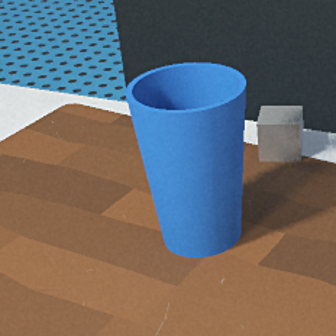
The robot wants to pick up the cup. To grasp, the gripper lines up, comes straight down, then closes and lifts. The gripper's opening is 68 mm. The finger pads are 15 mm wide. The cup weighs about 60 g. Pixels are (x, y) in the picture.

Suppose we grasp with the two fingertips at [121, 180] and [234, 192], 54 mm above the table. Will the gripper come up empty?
Yes.
